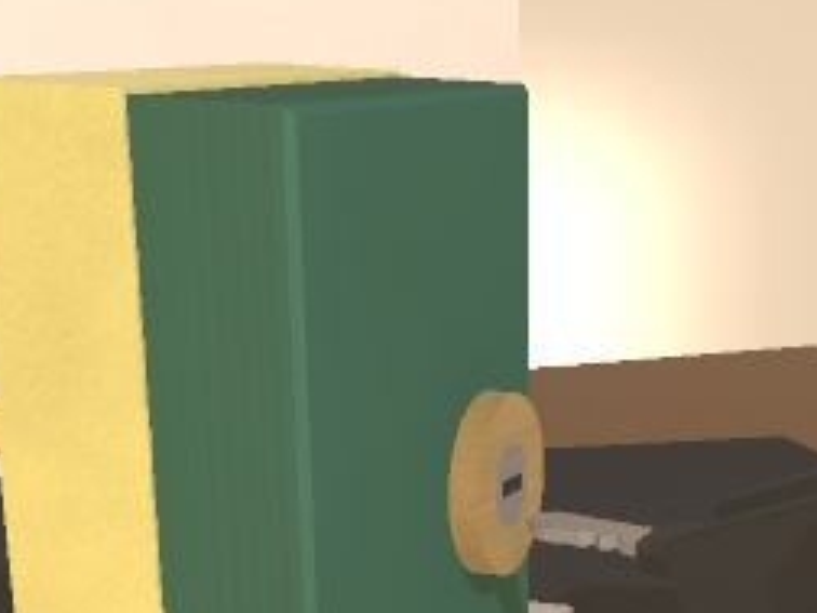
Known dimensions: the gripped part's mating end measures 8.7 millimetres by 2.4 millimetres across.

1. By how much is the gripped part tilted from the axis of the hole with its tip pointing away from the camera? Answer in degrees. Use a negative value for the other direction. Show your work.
If it were straight, the gripped part would be seen about 69° from end-on
It's seen about 64° from end-on
Its back end leans 69 - 64 = 5° towards the camera, so its tip points away from the camera
Final answer: 5
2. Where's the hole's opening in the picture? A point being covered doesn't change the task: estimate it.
(511, 485)
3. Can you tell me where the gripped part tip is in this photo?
(530, 522)
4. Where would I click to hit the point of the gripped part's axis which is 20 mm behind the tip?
(634, 541)
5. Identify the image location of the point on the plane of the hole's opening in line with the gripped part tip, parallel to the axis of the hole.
(512, 520)
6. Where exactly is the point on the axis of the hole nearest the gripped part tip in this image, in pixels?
(529, 487)
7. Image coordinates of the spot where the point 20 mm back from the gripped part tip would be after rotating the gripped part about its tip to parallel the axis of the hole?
(639, 535)
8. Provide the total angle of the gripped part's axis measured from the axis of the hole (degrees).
6 deg
